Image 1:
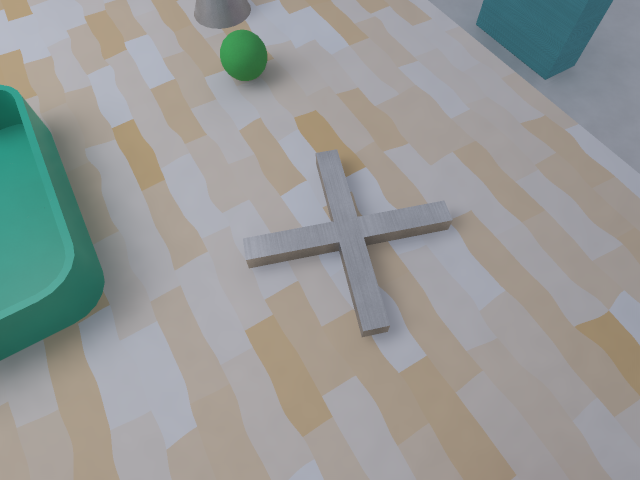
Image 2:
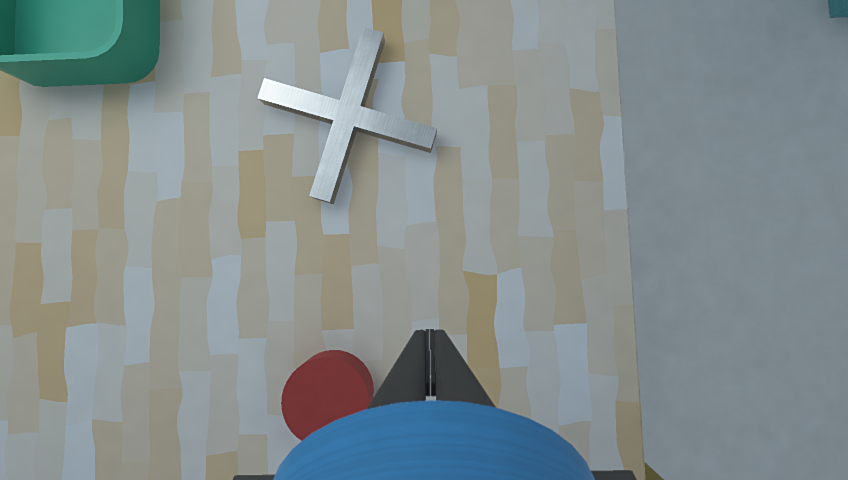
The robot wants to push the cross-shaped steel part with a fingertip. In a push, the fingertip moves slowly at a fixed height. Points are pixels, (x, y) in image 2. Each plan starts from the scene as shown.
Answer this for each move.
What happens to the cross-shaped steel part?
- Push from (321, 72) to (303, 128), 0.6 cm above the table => It slides, and turns counterclockwise by about 30° (seen from above).
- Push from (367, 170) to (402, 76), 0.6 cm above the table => It slides, and turns counterclockwise by about 40° (seen from above).
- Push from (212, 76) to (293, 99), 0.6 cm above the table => It slides along with almost no turn.
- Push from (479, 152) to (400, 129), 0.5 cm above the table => It slides along with almost no turn.
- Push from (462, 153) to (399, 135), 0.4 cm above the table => It slides along with almost no turn.
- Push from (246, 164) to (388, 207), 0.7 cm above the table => It slides, and turns counterclockwise by about 40° (seen from above).
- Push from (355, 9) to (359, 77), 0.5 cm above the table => It slides, and turns clockwise by about 10° (seen from above).
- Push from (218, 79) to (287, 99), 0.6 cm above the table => It slides along with almost no turn.
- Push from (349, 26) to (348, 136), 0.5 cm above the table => It slides along with almost no turn.
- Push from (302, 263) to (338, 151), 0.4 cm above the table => It slides along with almost no turn.
